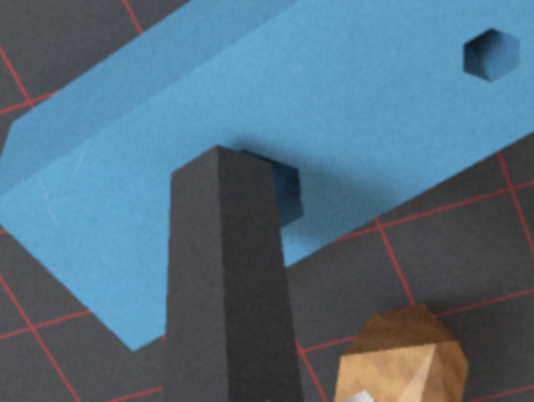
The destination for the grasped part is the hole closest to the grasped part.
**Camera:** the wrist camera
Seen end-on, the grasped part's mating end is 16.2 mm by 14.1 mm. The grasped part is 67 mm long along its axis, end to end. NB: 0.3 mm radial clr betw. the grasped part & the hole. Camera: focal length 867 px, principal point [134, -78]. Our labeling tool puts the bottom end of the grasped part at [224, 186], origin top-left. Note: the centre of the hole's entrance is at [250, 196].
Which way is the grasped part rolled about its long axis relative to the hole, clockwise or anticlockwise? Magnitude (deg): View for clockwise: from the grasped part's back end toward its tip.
0.0°

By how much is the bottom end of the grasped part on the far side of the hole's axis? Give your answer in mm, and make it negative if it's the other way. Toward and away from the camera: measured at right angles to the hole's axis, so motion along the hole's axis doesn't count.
-4.1

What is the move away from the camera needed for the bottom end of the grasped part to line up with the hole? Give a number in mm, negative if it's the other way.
4.1
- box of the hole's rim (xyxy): [197, 151, 303, 240]
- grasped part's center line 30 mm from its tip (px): [233, 364]
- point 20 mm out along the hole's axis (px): [258, 304]
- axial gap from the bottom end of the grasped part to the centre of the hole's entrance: 2.6 mm
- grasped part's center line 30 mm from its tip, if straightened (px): [230, 366]
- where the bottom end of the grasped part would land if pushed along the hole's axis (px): [223, 174]
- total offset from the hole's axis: 5.5 mm
